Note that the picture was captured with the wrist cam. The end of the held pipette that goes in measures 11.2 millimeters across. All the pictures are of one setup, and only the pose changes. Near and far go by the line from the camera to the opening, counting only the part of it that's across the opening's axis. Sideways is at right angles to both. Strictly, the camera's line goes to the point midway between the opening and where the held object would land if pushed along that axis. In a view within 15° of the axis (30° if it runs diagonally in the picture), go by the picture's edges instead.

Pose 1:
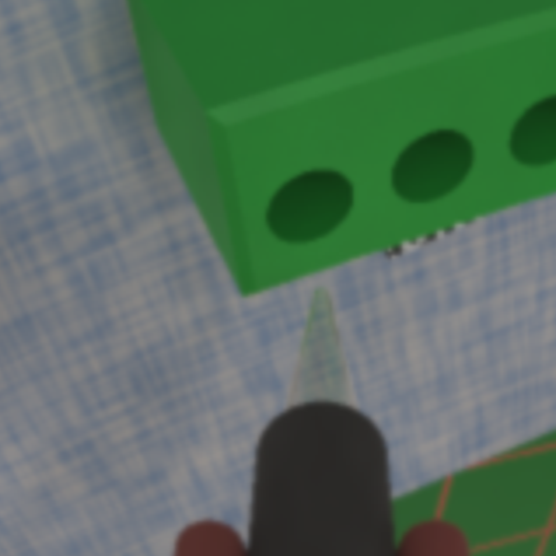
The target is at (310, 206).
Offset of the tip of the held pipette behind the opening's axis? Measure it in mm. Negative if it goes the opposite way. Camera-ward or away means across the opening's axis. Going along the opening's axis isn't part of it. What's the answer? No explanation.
10
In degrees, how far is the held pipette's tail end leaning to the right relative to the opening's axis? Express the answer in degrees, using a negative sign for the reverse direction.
-11
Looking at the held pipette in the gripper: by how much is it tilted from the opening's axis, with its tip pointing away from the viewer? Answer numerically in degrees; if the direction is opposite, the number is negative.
28
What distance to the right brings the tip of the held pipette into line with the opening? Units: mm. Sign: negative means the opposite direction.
5
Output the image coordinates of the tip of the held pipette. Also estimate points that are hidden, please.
(321, 293)
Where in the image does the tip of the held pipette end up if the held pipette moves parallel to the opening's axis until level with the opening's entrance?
(304, 263)
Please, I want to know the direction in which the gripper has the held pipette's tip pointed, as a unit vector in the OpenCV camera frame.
[0.00, -0.54, 0.84]
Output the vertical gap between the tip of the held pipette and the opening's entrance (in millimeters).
7 mm

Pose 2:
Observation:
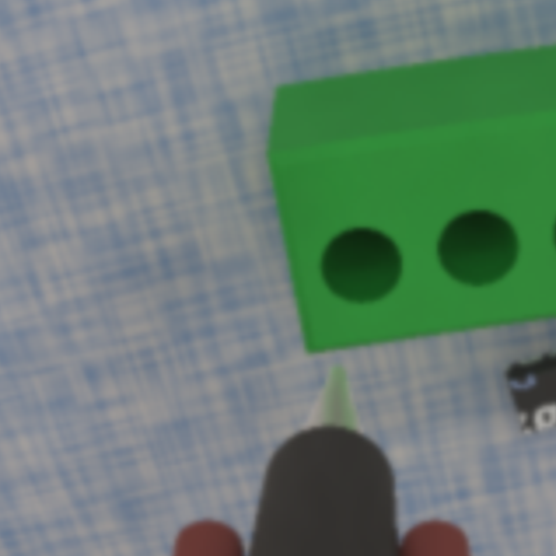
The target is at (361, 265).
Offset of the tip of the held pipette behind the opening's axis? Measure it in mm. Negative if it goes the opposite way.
7
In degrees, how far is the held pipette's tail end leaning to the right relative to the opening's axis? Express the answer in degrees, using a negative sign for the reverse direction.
-1
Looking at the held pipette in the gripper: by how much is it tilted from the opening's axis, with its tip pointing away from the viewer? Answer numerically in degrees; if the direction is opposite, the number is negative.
10
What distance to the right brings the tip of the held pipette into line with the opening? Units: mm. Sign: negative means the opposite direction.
5
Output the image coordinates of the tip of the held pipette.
(338, 372)
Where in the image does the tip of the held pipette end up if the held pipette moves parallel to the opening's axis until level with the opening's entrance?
(336, 305)
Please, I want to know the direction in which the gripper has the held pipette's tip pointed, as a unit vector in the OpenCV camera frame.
[0.03, -0.38, 0.93]
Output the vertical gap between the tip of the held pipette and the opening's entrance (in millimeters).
25 mm

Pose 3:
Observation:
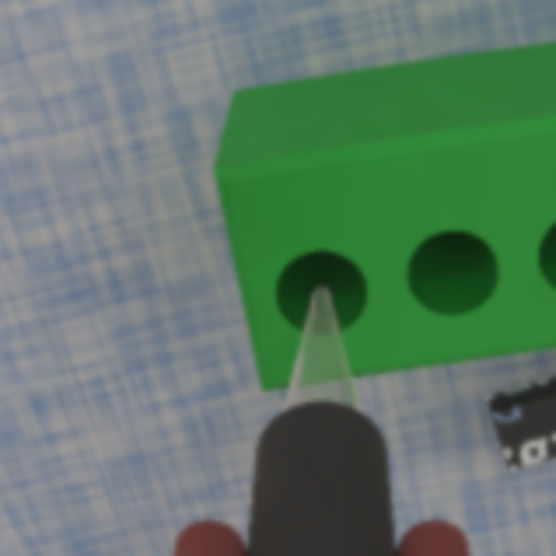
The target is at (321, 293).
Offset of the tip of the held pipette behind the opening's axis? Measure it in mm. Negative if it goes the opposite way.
0
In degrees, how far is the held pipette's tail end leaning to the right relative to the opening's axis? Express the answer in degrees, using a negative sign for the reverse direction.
0
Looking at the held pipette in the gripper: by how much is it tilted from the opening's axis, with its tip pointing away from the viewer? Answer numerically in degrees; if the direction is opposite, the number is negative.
0
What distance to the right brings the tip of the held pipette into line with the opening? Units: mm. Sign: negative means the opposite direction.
0
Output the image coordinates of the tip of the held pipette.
(321, 293)
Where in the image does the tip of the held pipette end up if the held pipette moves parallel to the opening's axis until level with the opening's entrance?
(321, 293)
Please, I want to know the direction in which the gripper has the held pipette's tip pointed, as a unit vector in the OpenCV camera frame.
[0.00, -0.54, 0.84]
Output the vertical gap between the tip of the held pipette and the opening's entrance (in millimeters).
0 mm

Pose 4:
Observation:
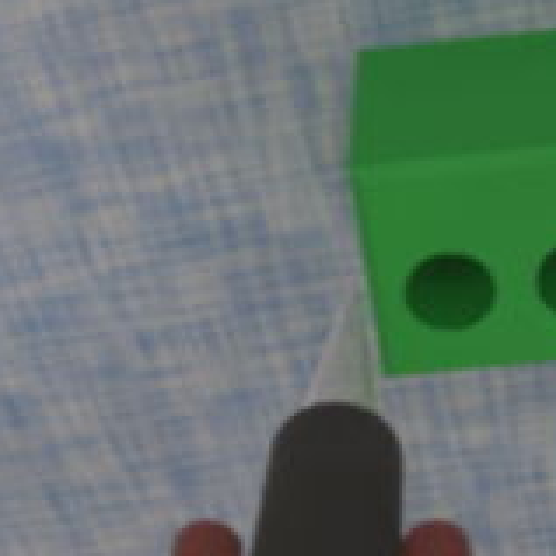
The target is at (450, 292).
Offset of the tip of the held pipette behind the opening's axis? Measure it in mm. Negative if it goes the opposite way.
0
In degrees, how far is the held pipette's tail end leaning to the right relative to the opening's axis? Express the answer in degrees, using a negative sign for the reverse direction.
0
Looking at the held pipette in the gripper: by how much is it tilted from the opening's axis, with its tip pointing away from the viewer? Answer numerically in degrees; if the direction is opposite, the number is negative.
9
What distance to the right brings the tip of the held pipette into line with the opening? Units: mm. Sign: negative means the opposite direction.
14
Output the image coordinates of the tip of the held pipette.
(353, 295)
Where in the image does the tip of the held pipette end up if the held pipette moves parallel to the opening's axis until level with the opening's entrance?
(354, 292)
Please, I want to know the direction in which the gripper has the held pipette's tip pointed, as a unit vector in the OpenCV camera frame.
[0.06, -0.54, 0.84]
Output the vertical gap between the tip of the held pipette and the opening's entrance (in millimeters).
1 mm

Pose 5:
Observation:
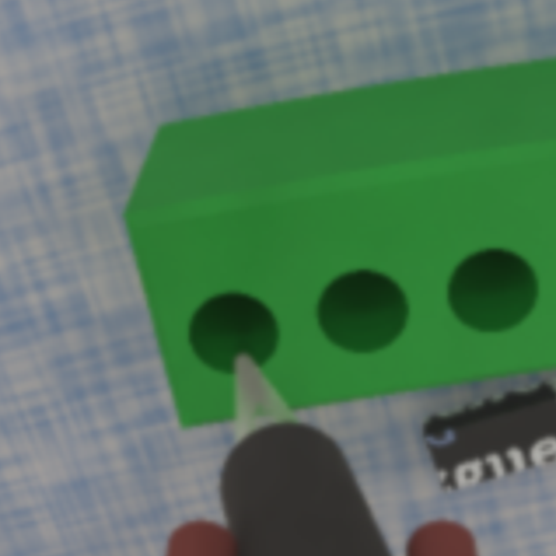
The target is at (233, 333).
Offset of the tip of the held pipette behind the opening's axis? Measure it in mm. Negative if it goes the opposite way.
4
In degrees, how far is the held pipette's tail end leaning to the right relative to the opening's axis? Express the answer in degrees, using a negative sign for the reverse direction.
7
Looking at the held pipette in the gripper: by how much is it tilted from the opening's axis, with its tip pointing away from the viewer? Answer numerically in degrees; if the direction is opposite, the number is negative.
11
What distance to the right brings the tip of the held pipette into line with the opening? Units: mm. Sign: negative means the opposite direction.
-2
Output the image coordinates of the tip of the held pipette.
(243, 361)
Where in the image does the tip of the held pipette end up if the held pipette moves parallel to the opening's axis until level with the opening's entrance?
(244, 356)
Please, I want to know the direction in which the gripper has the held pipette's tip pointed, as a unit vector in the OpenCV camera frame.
[-0.15, -0.40, 0.90]
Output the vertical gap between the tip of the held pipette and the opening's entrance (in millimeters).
2 mm

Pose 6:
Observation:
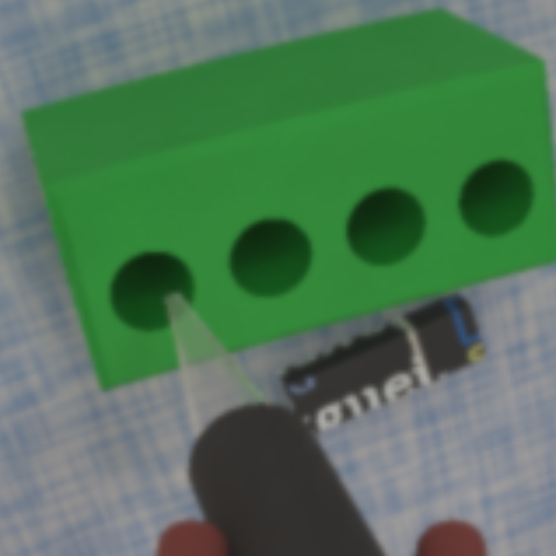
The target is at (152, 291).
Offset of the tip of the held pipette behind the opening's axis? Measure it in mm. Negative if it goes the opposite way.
-4
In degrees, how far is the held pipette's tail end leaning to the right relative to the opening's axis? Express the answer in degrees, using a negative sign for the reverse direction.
0
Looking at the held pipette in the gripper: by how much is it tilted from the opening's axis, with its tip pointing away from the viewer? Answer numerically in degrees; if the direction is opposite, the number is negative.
0
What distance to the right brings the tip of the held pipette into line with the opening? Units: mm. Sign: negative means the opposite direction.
-2
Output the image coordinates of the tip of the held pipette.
(173, 299)
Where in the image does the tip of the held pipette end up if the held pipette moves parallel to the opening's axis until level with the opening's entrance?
(156, 265)
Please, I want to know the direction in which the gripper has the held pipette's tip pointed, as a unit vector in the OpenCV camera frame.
[-0.28, -0.52, 0.81]
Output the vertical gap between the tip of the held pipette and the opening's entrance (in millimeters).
14 mm

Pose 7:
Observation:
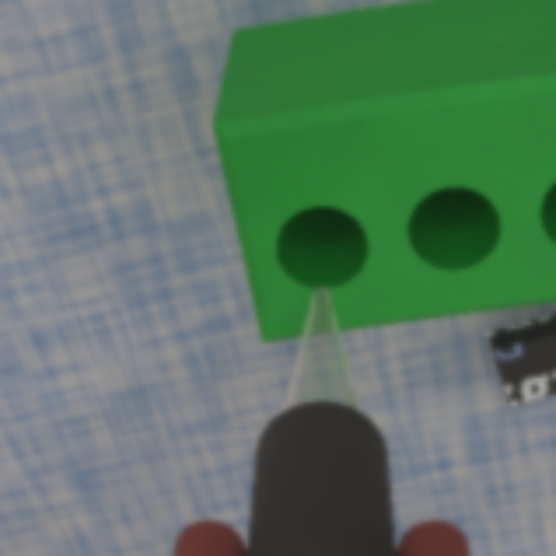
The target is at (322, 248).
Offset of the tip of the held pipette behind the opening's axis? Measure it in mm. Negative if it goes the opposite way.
6
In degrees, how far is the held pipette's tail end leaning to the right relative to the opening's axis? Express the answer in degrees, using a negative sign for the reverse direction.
0
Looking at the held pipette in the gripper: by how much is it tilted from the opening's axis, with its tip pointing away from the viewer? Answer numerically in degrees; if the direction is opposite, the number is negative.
6
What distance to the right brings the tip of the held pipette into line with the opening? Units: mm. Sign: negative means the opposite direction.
0
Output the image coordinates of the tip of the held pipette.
(321, 293)
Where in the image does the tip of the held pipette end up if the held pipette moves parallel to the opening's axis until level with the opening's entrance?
(321, 285)
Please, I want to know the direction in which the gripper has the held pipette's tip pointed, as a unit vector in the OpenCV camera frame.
[0.00, -0.54, 0.84]
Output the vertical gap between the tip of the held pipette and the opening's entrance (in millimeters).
3 mm

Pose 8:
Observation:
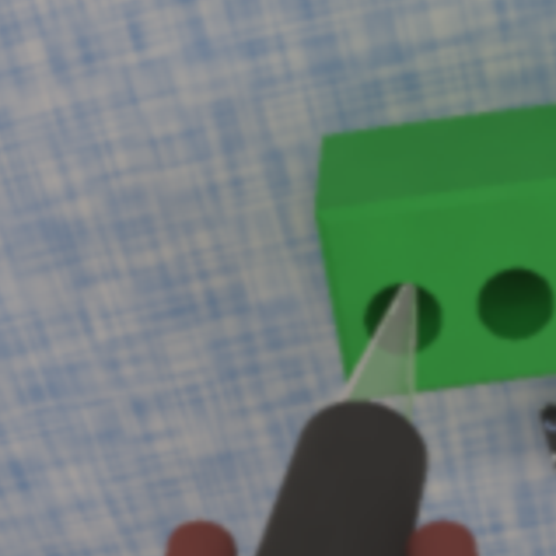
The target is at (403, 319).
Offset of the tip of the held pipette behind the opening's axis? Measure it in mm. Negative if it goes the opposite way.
-18
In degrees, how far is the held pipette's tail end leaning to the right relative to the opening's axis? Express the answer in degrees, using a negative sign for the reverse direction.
-8
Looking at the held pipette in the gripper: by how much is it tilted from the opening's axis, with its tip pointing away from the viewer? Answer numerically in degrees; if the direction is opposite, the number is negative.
0
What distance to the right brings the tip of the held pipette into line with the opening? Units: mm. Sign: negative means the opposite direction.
-1
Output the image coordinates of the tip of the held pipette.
(409, 290)
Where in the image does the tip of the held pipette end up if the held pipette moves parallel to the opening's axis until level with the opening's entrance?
(403, 223)
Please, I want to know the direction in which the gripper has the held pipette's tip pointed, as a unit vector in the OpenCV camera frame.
[0.17, -0.54, 0.82]
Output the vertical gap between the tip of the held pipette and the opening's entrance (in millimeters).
29 mm
